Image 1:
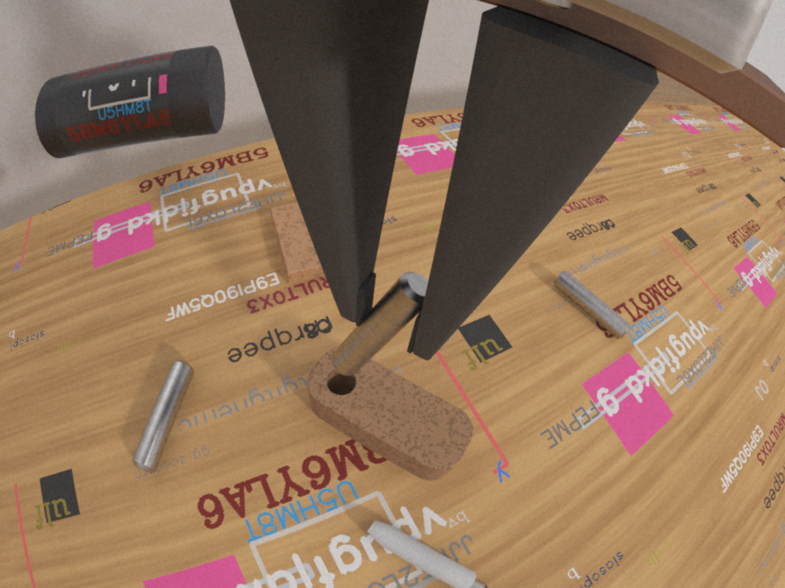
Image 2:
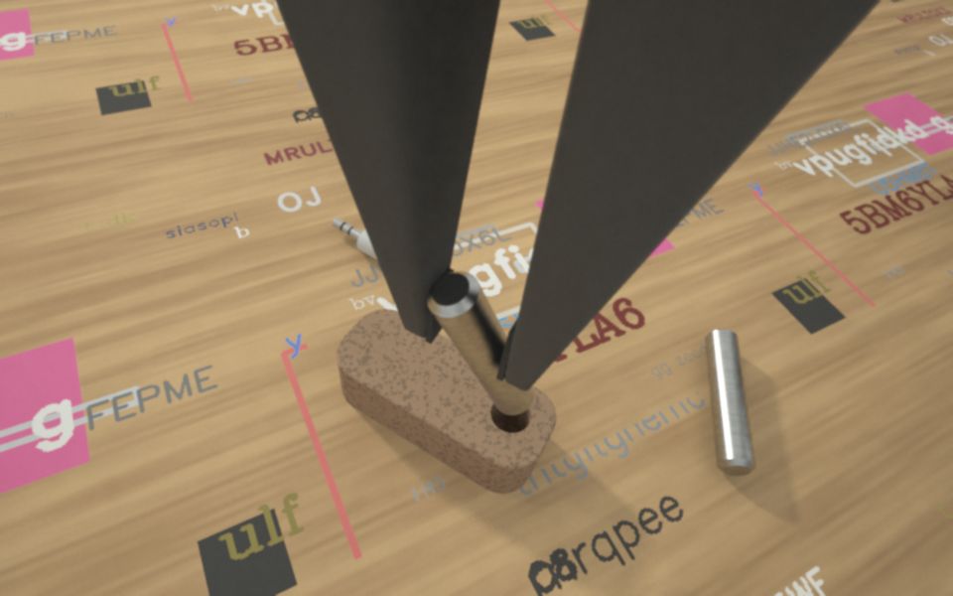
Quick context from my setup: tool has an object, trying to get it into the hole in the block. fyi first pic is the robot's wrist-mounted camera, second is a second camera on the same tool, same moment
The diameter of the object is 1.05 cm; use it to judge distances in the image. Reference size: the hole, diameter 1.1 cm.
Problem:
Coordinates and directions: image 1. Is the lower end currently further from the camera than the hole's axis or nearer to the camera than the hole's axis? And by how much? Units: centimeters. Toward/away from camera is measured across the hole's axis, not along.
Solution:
0.13 cm further
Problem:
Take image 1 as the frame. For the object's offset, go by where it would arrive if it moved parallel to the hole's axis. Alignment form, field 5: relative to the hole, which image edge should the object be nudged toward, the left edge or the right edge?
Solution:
Left edge
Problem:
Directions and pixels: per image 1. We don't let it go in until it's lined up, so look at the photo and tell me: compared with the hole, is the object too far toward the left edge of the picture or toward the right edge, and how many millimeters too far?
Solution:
Toward the right edge, 0.8 mm
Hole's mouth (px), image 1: x=341, y=381
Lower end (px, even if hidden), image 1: x=343, y=363
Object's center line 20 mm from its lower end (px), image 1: x=370, y=336
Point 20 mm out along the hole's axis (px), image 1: x=341, y=355
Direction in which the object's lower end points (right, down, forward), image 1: [-0.50, 0.55, 0.67]
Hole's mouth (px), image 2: x=510, y=413
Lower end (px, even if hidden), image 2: x=515, y=397
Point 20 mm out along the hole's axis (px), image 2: x=523, y=377
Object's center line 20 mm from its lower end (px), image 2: x=493, y=360
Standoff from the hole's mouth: 1.18 cm
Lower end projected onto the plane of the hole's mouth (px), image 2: x=508, y=418
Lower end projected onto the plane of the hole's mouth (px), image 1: x=343, y=378
